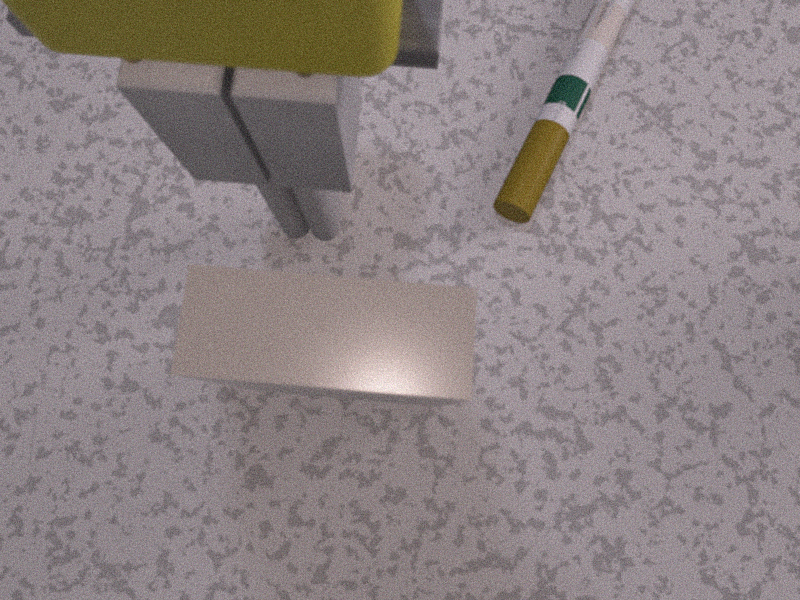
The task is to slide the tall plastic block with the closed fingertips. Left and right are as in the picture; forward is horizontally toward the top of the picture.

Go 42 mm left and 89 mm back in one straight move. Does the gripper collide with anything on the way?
Yes.
